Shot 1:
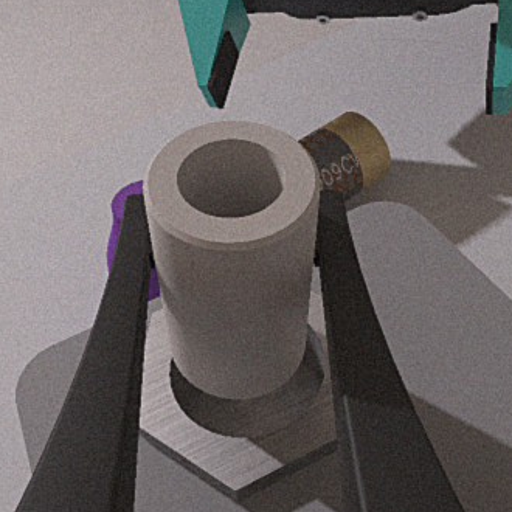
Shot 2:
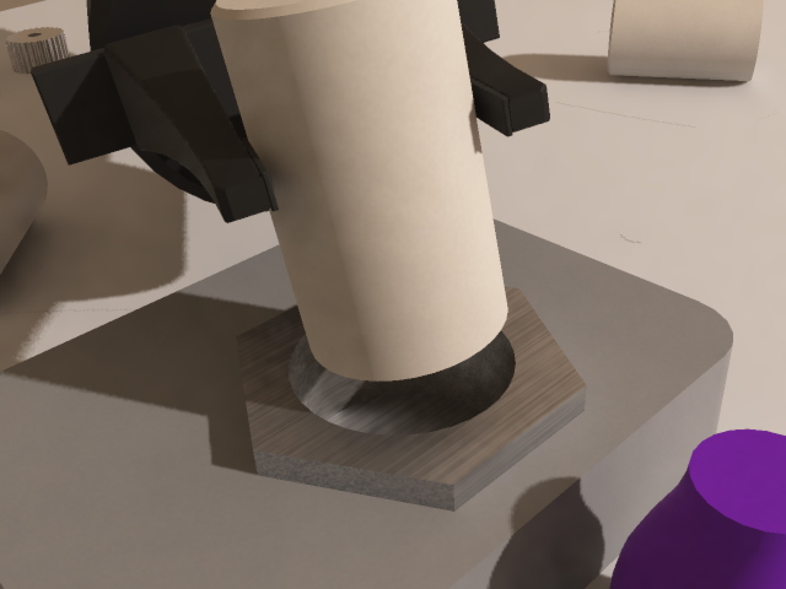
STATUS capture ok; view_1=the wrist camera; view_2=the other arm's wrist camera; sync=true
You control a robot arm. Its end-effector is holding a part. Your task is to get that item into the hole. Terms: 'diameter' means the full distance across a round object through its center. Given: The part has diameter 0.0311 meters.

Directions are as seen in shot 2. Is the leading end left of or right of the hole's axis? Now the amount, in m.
0.0013 m right

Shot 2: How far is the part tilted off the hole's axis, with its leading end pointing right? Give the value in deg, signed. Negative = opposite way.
9

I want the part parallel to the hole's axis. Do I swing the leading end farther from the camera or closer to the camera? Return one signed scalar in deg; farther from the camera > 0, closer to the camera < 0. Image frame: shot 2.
3

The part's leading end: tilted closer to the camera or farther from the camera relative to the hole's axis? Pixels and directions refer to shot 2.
Closer

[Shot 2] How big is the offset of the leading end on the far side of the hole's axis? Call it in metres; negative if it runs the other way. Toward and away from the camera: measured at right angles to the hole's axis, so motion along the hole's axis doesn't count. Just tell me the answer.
-0.0017
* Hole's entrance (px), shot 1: (245, 363)
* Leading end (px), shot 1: (237, 334)
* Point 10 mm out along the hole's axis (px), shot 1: (239, 337)
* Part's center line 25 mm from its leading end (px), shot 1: (234, 269)
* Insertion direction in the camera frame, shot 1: [0.19, 0.76, 0.62]
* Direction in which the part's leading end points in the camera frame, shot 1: [0.07, 0.71, 0.70]
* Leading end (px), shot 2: (407, 320)
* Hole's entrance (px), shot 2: (401, 359)
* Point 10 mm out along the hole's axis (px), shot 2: (398, 307)
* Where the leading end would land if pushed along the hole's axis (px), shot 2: (409, 365)
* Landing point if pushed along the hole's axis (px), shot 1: (242, 356)
